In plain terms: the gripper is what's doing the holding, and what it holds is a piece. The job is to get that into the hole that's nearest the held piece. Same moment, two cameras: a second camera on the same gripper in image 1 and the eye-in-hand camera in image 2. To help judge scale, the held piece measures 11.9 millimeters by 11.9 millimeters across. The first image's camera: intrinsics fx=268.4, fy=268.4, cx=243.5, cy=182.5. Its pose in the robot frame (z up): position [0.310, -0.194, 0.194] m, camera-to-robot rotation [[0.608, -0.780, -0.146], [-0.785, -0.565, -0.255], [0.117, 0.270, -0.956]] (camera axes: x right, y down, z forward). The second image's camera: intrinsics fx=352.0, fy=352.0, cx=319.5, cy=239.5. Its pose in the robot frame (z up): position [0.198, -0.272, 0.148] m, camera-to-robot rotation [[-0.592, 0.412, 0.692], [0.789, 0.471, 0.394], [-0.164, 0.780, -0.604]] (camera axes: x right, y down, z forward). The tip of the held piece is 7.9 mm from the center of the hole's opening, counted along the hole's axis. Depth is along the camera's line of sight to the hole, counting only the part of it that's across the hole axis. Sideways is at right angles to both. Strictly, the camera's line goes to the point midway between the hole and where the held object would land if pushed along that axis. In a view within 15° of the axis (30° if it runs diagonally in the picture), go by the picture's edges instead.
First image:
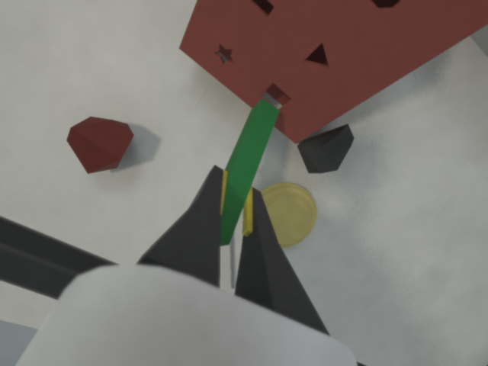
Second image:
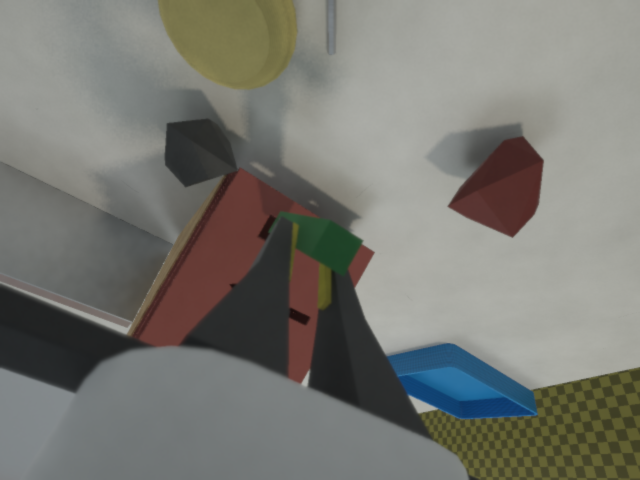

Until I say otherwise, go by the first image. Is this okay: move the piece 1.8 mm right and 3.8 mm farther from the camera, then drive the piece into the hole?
Not yet. That move goes the wrong way. Tilt the piece's tail end 6° left, pivoting on its tip. Shift the piece 1.8 mm right and 3.8 mm closer to the camera. Then push it straight in.
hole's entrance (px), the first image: (275, 98)
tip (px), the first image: (265, 109)
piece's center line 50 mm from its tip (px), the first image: (234, 183)
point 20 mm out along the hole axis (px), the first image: (262, 121)
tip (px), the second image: (284, 227)
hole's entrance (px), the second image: (275, 231)
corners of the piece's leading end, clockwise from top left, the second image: (280, 211), (300, 223), (288, 243), (268, 232)
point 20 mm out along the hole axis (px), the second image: (285, 237)
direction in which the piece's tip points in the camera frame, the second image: [-0.28, -0.11, 0.95]
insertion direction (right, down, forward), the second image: [-0.36, -0.16, 0.92]
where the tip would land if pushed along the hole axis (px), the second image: (280, 225)
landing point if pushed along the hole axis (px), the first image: (270, 101)
